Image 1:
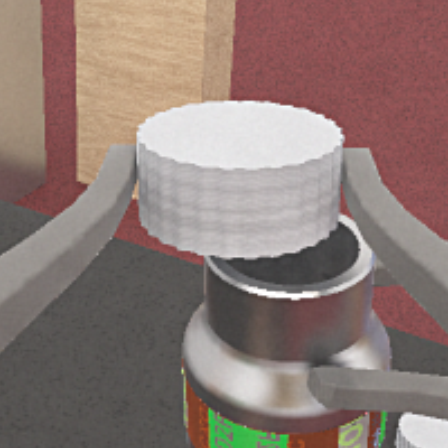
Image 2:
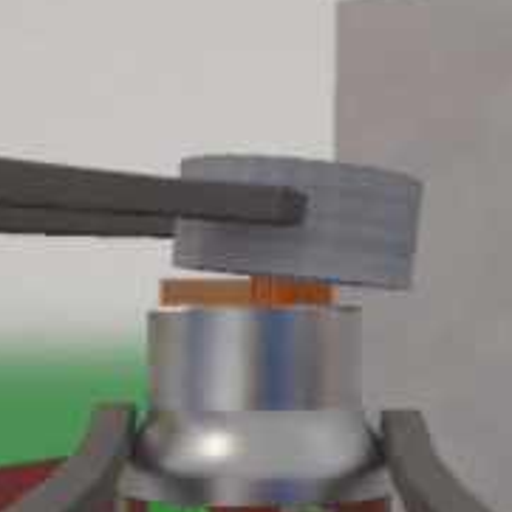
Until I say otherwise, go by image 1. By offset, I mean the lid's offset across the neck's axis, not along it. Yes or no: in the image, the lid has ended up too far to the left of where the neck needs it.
Yes
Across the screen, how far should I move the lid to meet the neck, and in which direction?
9.4 mm to the right
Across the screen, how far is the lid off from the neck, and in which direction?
9.4 mm to the left
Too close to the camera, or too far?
Too far.
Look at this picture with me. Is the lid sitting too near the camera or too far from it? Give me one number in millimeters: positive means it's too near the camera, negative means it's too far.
-2.6 mm
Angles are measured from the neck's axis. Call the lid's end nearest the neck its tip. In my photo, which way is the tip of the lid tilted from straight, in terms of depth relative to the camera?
Toward the camera
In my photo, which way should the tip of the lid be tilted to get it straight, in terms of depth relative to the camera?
Away from the camera
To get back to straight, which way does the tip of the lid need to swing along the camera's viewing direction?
Away from the camera
